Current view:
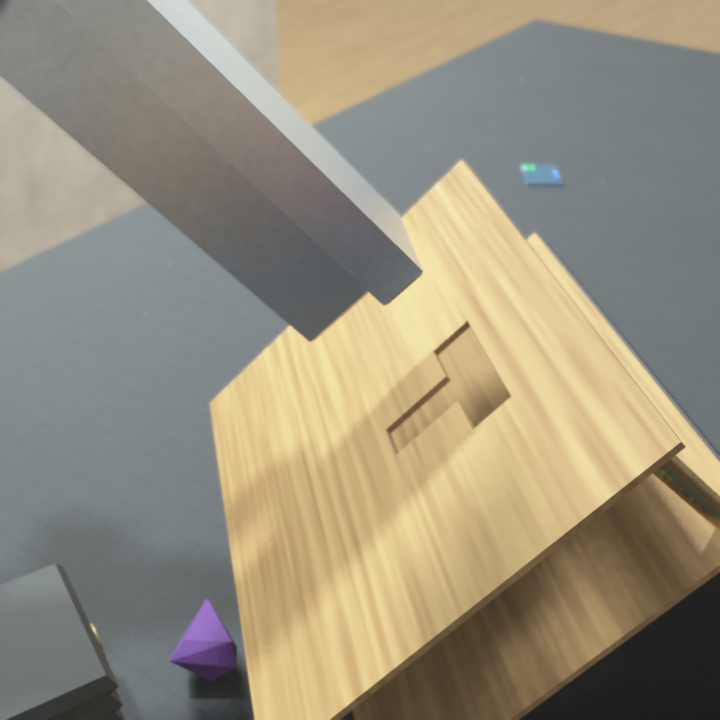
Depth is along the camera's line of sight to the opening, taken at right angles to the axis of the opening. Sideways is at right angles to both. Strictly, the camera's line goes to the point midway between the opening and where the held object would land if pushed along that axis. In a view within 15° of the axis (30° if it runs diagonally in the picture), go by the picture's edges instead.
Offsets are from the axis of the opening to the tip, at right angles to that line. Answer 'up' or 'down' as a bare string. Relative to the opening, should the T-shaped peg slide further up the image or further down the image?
down
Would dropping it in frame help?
Yes
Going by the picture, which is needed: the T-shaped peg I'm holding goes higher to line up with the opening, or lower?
lower
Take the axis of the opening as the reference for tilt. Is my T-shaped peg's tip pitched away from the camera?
No.
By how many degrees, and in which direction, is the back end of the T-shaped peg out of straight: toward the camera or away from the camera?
6°, away from the camera
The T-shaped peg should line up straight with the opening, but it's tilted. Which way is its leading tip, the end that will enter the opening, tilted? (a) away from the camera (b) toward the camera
b
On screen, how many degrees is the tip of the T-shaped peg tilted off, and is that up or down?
3°, down
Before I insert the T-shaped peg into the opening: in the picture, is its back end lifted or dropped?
Lifted
